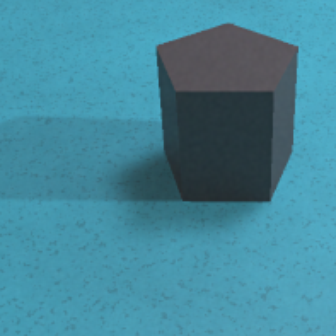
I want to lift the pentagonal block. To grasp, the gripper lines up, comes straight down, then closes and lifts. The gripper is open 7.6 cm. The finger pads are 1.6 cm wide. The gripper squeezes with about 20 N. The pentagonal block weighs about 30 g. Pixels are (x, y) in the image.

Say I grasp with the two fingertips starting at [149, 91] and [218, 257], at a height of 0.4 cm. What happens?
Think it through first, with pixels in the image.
Way in: clear.
The fingers overlap it by 3.1 cm from their tips.
Width at the pads: 2.8 cm
Once gripped, the pads press on it about 20° from head-on.
Weight: about 30 g
Center of mass: [227, 113], 1.3 cm horizontally from the middle of where it's gripped
The pads can hold that.
Answer: It's held firmly, and lifts cleanly.
